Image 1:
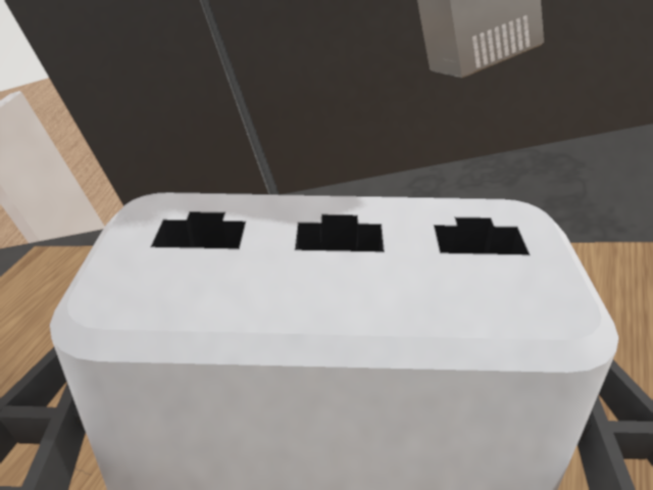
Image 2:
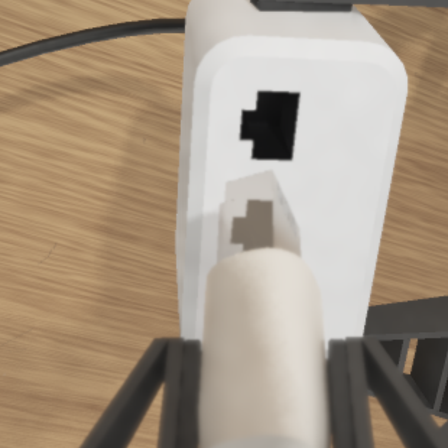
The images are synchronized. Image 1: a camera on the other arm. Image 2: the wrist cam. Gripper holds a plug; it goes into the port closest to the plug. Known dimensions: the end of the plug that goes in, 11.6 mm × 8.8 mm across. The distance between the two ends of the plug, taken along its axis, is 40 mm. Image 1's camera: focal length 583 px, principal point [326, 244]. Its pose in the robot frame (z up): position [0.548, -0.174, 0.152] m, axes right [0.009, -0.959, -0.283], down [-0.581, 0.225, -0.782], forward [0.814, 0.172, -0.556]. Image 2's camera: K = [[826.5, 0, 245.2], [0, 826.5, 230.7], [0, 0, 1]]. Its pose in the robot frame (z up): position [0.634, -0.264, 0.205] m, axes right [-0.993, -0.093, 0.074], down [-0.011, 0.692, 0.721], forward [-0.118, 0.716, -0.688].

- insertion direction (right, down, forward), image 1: [-0.01, 0.81, 0.58]
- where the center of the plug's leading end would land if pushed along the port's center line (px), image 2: [246, 138]
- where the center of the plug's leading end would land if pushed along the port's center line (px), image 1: [458, 221]
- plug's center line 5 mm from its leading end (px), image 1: [480, 15]
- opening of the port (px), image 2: [275, 126]

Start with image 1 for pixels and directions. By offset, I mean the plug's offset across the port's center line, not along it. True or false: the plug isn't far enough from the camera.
False

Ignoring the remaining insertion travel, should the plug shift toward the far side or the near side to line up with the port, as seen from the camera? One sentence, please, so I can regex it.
It should shift toward the near side.

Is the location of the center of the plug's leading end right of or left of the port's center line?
left
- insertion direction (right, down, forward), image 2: [-0.10, -0.49, 0.87]
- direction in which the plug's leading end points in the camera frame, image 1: [0.26, 0.83, 0.49]
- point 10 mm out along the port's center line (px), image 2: [283, 151]
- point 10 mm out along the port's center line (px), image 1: [492, 174]

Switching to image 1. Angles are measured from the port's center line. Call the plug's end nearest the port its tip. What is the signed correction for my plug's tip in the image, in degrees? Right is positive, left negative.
-17°

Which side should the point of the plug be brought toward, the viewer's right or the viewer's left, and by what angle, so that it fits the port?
The viewer's left, 17°
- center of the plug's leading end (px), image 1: [486, 58]

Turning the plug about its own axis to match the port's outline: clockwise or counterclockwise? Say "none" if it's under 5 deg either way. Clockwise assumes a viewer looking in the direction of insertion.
clockwise
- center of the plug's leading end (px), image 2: [263, 204]
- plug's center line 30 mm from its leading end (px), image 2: [265, 389]
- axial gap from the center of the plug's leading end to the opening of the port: 23.3 mm
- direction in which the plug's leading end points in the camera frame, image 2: [0.01, -0.70, 0.71]

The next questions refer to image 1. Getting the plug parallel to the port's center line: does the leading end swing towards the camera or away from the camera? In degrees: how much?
0 deg

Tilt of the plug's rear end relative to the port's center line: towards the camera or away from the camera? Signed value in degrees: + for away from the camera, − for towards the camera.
0
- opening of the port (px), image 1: [480, 239]
